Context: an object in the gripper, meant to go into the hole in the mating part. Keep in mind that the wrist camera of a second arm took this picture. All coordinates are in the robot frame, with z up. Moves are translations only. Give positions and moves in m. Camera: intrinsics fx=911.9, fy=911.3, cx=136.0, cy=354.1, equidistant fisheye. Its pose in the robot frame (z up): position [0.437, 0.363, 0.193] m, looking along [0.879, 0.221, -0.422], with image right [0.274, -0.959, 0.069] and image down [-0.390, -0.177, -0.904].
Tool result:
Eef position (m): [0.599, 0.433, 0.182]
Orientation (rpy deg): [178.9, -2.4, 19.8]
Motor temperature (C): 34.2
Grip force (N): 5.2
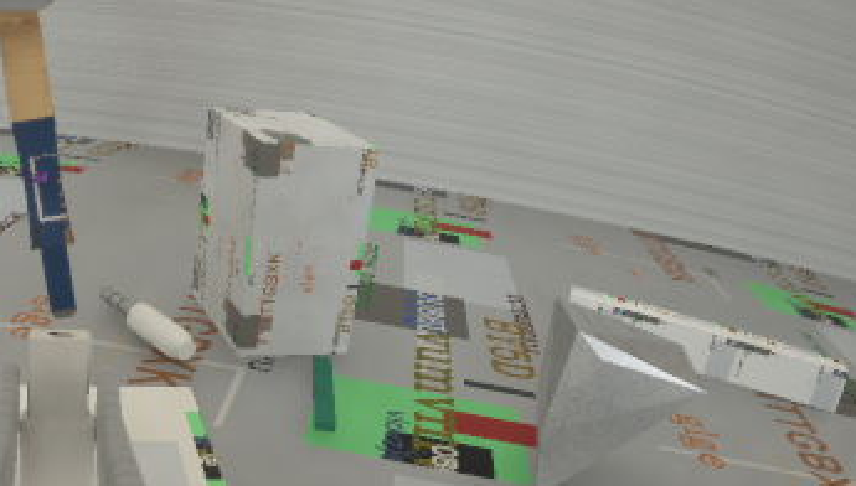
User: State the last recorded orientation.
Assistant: [178.9, -2.4, 19.8]
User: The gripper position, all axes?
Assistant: [0.599, 0.433, 0.182]
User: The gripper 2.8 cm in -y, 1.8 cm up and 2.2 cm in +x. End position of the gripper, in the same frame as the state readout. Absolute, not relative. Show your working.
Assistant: Now at [0.599, 0.433, 0.182]
Move by [0.022, -0.028, 0.018]
x: 0.599 + 0.022 = 0.621
y: 0.433 - 0.028 = 0.405
z: 0.182 + 0.018 = 0.200
Answer: [0.621, 0.405, 0.200]
